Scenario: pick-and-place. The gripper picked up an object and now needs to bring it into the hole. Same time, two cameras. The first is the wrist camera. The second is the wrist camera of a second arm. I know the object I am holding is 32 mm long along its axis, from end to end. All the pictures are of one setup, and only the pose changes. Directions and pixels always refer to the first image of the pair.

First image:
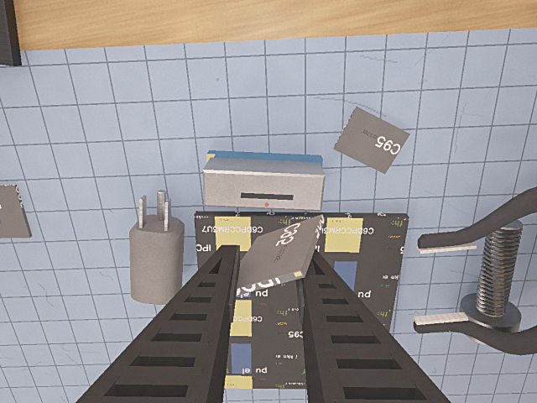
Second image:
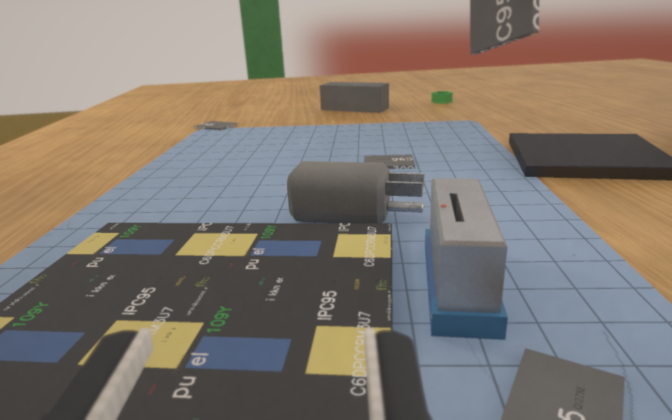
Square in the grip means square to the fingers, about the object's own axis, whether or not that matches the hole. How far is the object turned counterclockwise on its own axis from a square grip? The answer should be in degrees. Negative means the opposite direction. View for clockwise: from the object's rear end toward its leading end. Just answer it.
29
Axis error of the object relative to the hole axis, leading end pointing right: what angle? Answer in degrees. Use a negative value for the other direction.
17
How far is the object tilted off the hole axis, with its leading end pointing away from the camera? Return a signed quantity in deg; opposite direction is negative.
0
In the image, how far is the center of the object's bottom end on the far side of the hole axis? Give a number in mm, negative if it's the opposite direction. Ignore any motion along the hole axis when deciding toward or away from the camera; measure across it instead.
-8

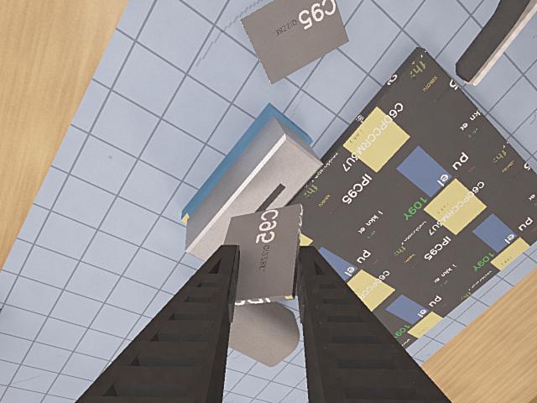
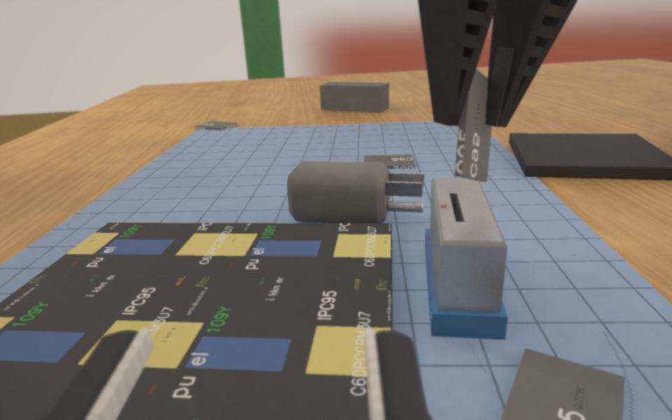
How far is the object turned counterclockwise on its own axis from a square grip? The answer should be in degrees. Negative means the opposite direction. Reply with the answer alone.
23
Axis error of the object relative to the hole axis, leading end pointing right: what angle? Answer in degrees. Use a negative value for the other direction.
20
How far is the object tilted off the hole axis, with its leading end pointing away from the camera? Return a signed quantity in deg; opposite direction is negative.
-10
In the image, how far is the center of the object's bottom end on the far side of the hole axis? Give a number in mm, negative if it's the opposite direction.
-6

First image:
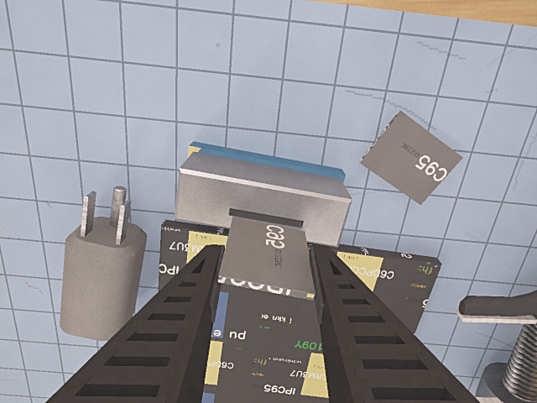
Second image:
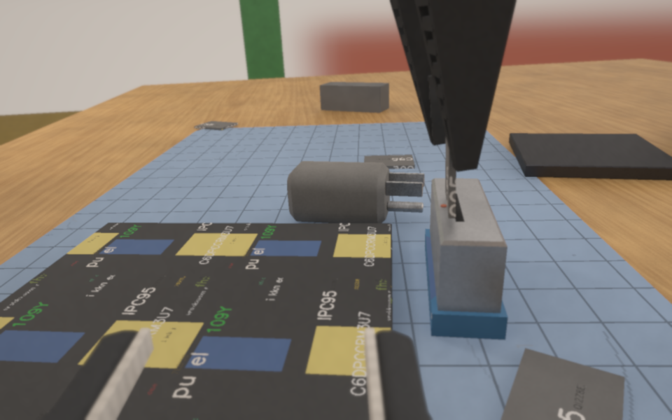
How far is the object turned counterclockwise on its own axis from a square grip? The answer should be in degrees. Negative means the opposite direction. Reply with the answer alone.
-12
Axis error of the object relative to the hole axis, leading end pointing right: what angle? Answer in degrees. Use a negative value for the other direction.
1
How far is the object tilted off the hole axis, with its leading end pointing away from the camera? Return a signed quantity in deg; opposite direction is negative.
-2
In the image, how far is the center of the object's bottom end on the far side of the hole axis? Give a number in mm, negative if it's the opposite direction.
2

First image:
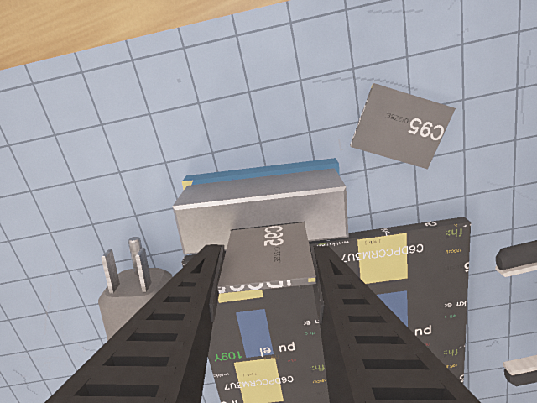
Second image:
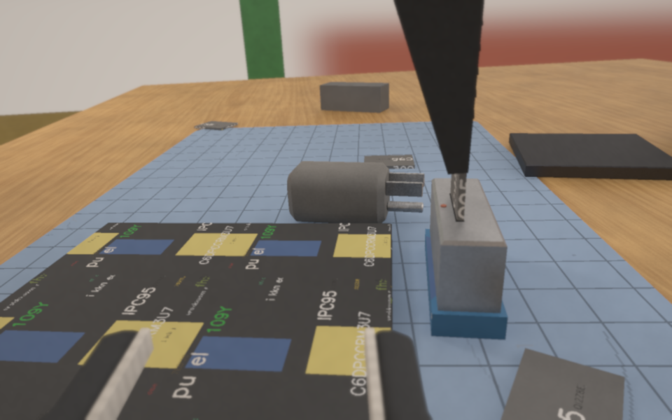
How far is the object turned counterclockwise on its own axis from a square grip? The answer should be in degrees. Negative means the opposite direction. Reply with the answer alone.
8
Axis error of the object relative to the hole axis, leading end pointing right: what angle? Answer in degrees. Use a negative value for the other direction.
0
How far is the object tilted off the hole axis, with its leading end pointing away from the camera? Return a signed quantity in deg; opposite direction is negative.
0
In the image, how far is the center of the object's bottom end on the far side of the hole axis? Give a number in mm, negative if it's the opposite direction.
0
